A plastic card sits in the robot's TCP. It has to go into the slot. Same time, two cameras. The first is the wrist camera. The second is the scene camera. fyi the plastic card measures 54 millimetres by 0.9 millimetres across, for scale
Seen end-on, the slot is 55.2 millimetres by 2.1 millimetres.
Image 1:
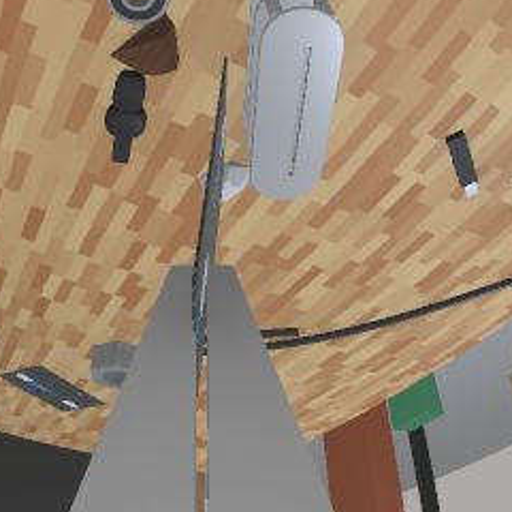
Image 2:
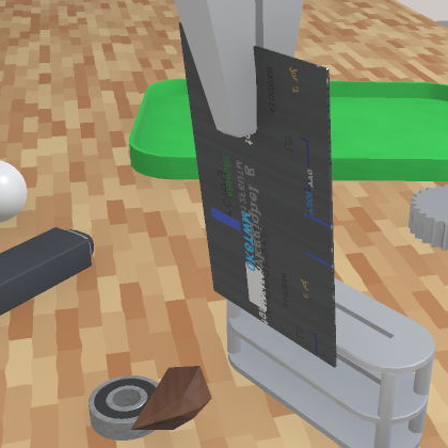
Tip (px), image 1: (224, 124)
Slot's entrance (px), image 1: (298, 116)
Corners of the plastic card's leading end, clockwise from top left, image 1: (224, 59), (227, 59), (223, 179), (220, 179)
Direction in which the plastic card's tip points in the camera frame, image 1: [0.11, -0.67, 0.73]
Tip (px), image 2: (271, 326)
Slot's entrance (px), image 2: (327, 300)
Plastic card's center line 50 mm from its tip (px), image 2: (258, 177)
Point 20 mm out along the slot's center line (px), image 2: (330, 245)
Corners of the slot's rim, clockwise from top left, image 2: (269, 268), (273, 266), (394, 335), (389, 338)
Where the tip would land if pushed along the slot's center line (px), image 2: (270, 333)
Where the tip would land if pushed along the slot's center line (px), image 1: (223, 120)
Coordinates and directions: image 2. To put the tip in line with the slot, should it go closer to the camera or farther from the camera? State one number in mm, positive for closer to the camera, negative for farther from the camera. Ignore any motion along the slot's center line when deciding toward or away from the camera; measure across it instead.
-20
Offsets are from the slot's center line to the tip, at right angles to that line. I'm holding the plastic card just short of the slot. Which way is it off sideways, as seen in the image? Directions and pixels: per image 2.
Left.
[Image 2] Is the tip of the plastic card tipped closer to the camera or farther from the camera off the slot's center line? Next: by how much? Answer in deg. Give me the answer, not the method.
Farther, 4 deg
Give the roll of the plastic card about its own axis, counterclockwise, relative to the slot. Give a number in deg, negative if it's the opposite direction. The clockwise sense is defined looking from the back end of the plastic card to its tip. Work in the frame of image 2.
0
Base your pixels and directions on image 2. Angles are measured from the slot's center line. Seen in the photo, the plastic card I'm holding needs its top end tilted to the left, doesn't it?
No
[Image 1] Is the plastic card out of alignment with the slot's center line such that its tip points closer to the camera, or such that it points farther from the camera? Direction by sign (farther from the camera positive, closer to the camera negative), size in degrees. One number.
1
